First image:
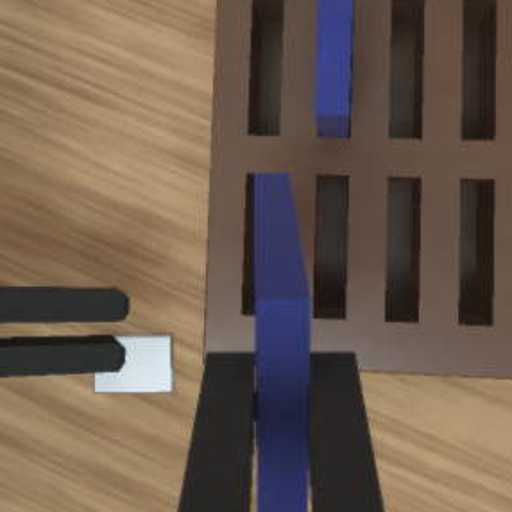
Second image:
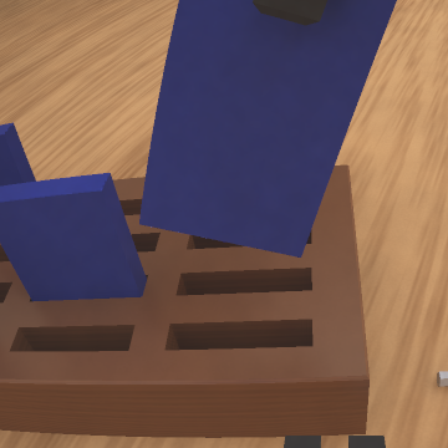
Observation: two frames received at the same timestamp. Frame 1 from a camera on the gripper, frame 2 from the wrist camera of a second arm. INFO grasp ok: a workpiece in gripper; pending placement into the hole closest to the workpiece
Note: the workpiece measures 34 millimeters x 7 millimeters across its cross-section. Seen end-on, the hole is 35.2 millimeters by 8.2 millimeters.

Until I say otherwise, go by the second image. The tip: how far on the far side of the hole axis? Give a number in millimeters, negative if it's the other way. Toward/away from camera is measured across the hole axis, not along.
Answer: 5.4
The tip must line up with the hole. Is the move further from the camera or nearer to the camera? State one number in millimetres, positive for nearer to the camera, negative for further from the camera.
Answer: 5.4
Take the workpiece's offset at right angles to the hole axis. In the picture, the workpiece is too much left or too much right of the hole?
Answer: Too much right
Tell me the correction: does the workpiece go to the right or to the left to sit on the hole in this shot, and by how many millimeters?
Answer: To the left, 1.4 millimeters
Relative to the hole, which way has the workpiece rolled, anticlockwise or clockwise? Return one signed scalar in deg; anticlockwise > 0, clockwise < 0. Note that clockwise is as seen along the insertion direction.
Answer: 1
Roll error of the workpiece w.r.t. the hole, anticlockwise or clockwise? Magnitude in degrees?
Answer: 1 degree anticlockwise
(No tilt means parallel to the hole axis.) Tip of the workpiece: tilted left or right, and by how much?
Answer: Left by 21°
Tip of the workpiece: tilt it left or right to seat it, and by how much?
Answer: Right by 21°
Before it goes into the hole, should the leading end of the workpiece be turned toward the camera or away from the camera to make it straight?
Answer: away
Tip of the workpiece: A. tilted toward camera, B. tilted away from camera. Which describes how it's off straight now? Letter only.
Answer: A
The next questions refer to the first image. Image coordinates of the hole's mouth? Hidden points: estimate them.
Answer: [260, 244]
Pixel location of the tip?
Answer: [271, 250]
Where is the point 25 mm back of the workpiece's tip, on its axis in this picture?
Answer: [275, 305]
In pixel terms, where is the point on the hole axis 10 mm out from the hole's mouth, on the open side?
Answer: [255, 245]
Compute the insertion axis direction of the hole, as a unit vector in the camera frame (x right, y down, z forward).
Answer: [0.08, 0.07, 0.99]
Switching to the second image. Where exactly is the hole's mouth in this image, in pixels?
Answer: [238, 334]
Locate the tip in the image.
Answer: [221, 232]
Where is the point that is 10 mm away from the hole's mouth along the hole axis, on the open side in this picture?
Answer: [231, 306]
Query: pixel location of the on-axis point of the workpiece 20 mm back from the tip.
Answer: [243, 146]
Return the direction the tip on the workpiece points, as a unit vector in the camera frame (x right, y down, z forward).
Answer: [-0.31, 0.74, 0.60]
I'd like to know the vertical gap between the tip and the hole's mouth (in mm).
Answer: 27.1
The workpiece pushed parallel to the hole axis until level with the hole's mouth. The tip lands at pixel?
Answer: [240, 316]
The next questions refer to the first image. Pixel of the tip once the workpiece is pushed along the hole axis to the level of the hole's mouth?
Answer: [282, 244]
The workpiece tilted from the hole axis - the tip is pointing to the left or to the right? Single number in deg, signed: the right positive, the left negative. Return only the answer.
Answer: -7
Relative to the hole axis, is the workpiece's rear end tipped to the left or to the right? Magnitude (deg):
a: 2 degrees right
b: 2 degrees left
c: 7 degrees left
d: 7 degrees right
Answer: d
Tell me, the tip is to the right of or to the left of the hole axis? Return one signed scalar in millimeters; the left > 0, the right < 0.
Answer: -5.6
